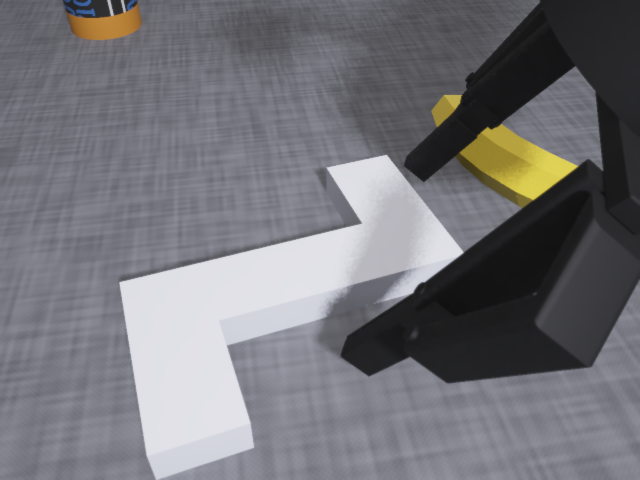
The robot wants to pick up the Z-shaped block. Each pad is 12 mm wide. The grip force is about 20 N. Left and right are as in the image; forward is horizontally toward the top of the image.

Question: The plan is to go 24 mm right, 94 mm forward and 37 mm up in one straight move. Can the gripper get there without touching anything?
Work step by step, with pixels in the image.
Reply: Path of the gripper's tip: (391, 247) to (432, 47)
Height above the table: 16 mm to 53 mm
Nothing is in the way.
Answer: Yes.
